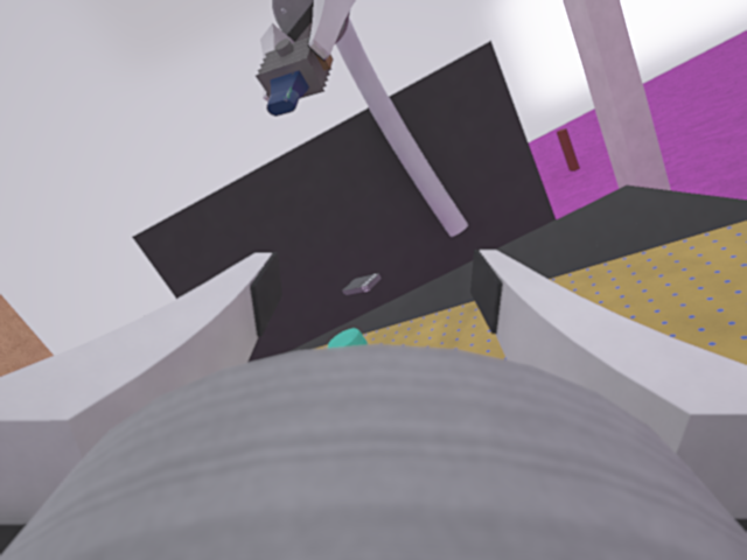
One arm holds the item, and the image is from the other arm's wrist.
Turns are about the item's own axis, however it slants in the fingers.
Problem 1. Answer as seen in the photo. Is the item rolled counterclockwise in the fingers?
No
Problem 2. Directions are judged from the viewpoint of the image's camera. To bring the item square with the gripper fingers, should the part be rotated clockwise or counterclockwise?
Counterclockwise
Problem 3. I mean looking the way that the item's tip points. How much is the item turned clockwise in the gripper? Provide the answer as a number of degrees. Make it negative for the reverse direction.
-23
